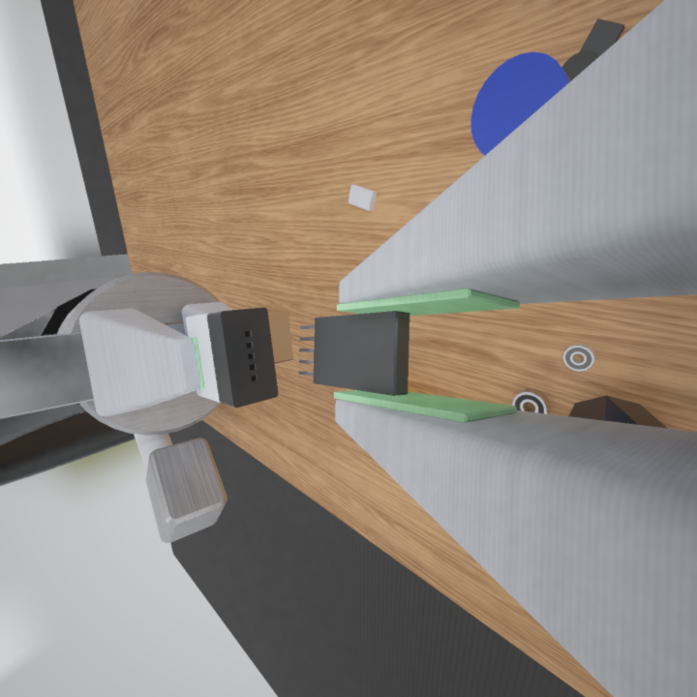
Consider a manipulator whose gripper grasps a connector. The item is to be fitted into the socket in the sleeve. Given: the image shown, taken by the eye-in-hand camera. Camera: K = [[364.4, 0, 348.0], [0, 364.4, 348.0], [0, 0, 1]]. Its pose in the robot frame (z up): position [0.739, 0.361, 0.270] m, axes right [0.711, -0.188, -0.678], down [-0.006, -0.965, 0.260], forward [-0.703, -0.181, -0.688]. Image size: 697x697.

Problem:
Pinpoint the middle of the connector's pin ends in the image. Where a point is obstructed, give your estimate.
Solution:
[300, 350]

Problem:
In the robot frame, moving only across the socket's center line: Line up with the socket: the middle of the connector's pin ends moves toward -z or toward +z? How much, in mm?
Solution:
+z, 8.9 mm

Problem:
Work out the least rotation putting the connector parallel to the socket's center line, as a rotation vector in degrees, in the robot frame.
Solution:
[0, 0, 0]

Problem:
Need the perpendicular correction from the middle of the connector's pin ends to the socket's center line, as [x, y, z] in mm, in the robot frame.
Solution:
[-0.8, 0.9, 8.9]

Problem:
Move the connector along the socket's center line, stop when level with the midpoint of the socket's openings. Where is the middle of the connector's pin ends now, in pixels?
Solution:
[285, 349]

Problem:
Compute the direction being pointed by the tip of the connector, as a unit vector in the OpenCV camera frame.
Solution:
[-0.65, -0.01, 0.76]

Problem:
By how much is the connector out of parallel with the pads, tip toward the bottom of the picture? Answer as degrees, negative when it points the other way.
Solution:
0.0

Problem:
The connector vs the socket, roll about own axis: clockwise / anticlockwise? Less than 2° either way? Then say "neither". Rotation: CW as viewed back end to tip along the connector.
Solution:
clockwise

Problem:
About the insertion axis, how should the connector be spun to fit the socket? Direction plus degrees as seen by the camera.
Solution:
CCW 10.1°

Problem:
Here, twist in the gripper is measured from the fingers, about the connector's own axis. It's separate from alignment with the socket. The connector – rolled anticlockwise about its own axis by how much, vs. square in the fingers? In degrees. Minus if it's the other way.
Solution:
0.3

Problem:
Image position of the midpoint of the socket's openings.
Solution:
[251, 356]

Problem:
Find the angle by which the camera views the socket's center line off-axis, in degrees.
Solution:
25.7°

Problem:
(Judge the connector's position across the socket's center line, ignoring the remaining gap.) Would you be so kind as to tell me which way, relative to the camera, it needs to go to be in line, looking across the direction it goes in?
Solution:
Toward the camera

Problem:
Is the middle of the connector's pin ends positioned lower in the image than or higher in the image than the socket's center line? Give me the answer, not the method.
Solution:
higher

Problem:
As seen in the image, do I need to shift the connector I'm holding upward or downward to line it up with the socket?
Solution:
downward

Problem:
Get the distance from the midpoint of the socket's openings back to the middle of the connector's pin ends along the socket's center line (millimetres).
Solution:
6.7 mm

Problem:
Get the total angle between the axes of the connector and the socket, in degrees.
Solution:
0.0°
